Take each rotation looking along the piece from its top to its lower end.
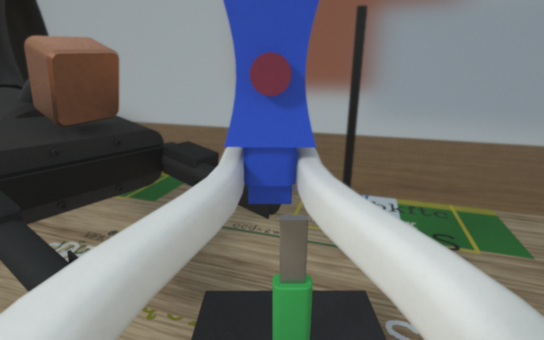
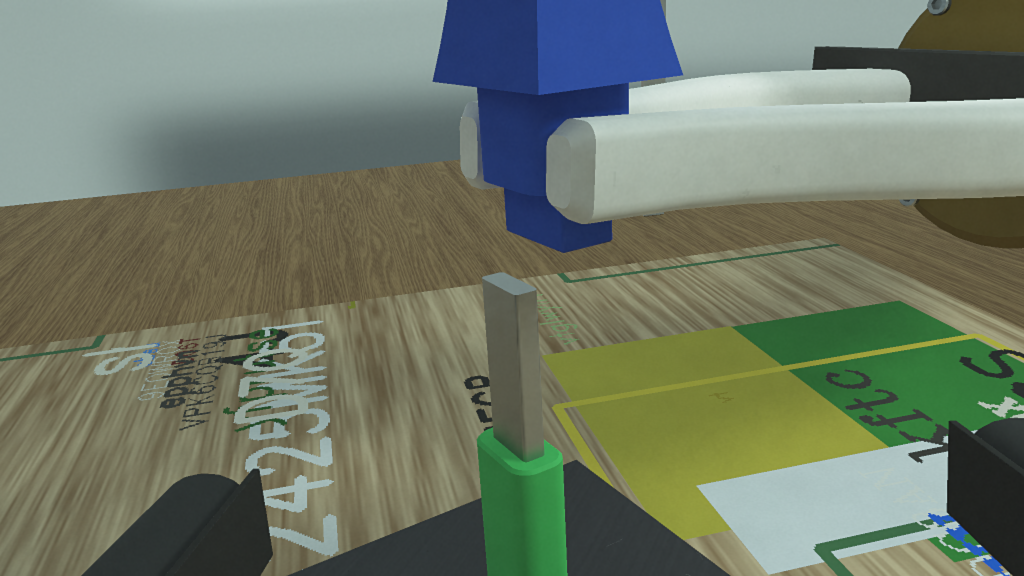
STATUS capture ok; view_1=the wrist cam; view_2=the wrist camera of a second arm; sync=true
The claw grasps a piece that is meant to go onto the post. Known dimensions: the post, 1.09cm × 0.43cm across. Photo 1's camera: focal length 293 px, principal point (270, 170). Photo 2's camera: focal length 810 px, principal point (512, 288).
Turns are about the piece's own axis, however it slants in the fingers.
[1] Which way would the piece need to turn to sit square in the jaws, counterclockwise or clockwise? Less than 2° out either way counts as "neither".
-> neither
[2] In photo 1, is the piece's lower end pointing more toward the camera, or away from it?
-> away
